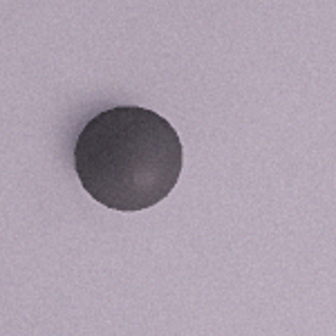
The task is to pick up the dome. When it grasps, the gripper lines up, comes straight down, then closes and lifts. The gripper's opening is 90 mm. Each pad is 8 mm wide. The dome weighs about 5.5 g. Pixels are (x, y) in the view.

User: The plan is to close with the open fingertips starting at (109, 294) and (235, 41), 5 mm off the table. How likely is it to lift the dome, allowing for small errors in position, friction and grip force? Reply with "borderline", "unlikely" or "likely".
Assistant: unlikely
